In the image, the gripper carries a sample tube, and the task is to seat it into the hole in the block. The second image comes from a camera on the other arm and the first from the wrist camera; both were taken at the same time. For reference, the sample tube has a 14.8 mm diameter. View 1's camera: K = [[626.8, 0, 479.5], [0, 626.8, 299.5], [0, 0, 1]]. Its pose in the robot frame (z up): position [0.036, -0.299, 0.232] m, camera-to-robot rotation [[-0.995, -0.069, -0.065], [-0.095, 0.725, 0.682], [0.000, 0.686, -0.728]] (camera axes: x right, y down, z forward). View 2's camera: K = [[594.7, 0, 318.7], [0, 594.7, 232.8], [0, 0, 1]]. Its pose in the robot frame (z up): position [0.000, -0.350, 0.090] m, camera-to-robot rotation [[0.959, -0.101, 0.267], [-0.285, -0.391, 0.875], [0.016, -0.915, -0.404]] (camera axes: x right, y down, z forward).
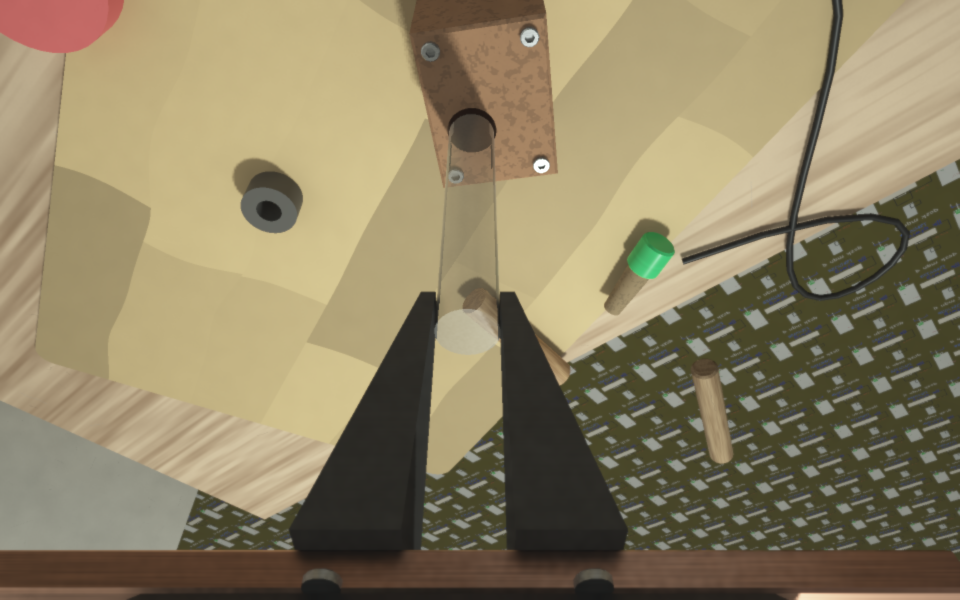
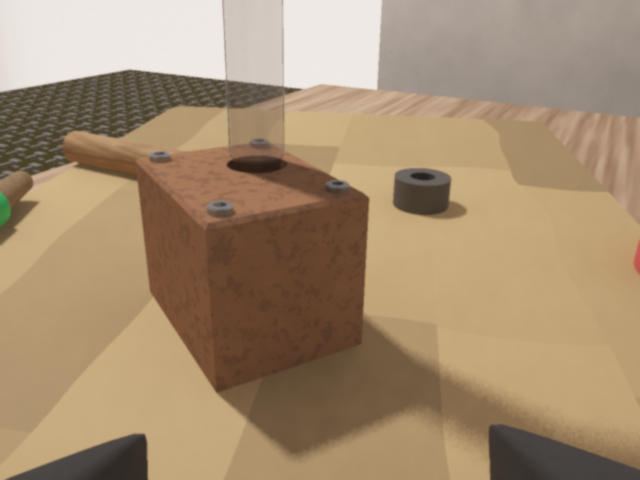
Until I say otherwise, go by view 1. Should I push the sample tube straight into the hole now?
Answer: Yes. It's lined up and straight, so guide it straight in.
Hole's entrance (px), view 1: [471, 130]
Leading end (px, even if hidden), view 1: [471, 133]
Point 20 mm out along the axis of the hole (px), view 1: [471, 162]
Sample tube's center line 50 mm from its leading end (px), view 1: [469, 224]
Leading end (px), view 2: [257, 156]
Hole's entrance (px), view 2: [256, 163]
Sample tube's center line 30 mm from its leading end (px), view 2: [253, 39]
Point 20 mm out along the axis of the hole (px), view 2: [254, 88]
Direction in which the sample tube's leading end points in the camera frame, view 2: [-0.02, 0.91, 0.40]
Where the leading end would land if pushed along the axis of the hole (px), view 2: [257, 163]
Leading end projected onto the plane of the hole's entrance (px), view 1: [471, 130]
